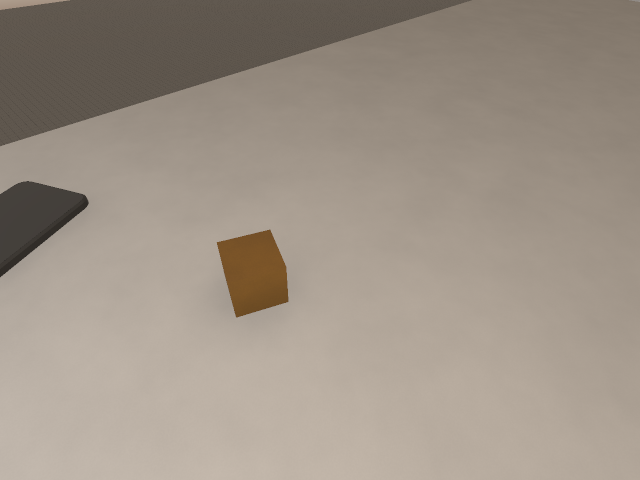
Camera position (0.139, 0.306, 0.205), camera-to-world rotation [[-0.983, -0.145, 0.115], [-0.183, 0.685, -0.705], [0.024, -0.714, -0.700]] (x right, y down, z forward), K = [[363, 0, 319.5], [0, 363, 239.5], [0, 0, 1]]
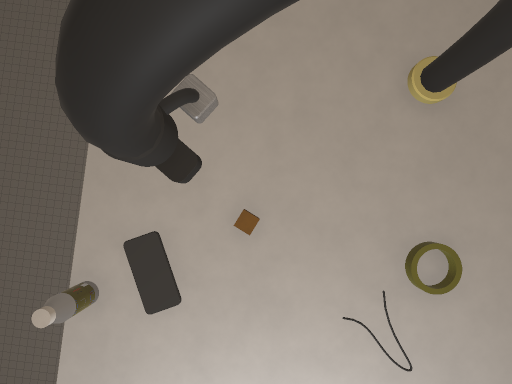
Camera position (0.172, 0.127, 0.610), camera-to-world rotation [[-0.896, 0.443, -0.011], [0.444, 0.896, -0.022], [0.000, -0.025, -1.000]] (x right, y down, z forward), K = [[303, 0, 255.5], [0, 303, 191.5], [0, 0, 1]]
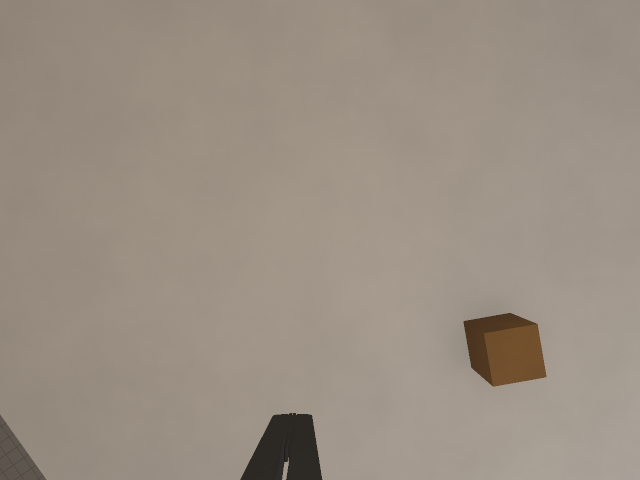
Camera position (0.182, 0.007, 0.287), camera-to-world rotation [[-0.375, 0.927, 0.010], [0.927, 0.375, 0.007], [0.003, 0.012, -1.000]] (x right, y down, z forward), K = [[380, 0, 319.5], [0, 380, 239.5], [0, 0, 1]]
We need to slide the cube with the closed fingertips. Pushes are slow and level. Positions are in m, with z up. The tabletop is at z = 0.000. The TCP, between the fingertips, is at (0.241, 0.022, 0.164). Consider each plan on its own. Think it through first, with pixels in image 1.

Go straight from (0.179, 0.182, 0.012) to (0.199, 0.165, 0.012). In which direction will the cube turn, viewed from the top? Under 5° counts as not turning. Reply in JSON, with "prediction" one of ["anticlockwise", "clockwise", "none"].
Center of mass: (253, 272)
Path: (285, 315) to (263, 289)
The line of the push goes through the center of mass.
That leaves almost no lever to turn it.
Answer: {"prediction": "none"}

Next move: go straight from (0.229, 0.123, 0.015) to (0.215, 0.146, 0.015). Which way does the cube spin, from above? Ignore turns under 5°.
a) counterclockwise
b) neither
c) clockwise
Center of mass: (253, 272)
Path: (240, 236) to (248, 261)
The line of the push goes through the center of mass.
That leaves almost no lever to turn it.
Answer: b
